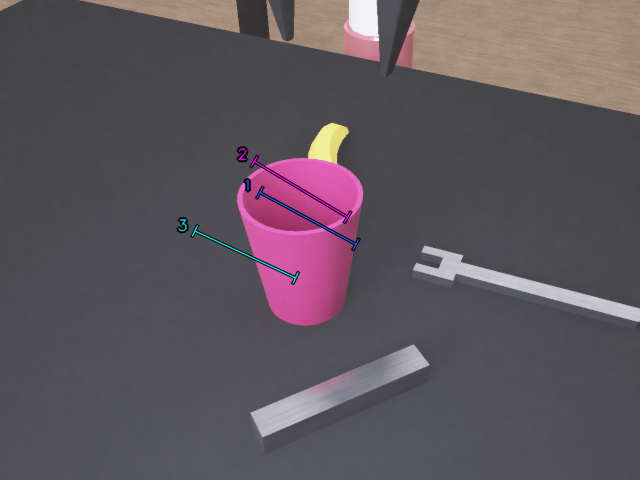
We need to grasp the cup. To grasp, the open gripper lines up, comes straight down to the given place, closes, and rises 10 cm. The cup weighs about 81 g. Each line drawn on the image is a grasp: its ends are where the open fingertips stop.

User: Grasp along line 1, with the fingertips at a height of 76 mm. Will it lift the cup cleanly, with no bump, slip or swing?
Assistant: Yes.
